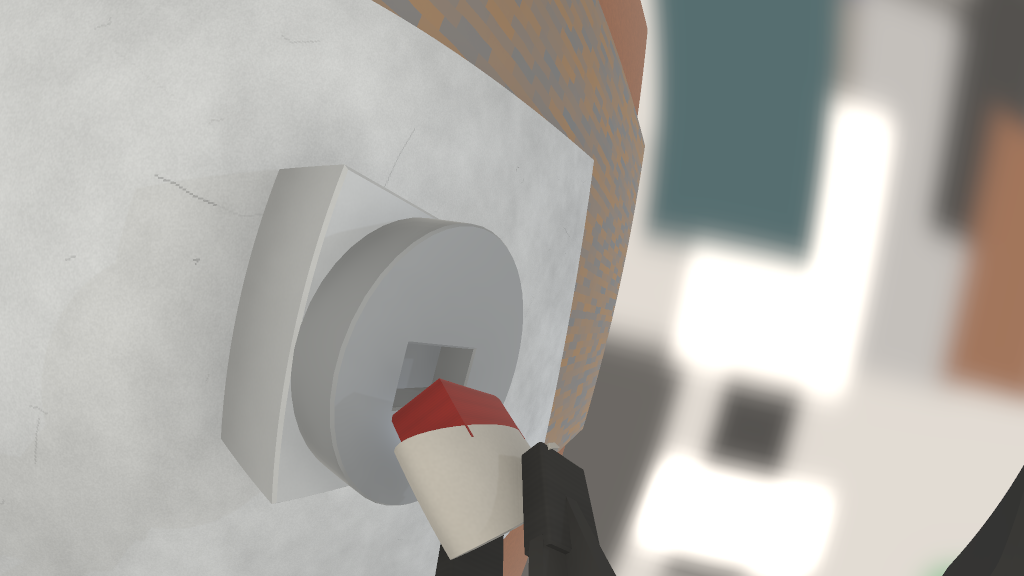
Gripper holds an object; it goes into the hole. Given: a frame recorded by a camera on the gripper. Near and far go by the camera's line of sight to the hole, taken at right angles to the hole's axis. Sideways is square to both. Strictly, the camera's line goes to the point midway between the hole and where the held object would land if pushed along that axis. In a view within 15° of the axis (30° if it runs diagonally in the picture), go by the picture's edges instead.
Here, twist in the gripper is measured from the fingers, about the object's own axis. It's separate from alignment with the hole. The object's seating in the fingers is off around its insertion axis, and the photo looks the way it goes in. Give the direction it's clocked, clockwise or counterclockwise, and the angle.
clockwise, 11.0°
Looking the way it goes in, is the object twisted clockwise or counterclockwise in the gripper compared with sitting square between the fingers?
It's twisted clockwise in the gripper.
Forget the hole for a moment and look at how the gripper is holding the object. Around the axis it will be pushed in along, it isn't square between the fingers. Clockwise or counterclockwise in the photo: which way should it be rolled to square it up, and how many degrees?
counterclockwise, 11.0 degrees
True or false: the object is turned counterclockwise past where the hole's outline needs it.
False
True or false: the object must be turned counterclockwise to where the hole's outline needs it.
True
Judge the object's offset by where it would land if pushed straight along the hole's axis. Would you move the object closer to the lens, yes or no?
No
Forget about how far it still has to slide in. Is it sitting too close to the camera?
Yes
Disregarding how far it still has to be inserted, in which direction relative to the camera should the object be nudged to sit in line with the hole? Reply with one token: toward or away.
away
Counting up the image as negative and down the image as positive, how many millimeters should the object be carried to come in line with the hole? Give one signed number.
-6.3 mm
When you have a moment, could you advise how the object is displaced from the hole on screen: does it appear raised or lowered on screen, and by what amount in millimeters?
Lowered, 6.3 mm
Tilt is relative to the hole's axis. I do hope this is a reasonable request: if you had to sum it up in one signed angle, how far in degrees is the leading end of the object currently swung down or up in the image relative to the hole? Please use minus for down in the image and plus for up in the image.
+34.7°
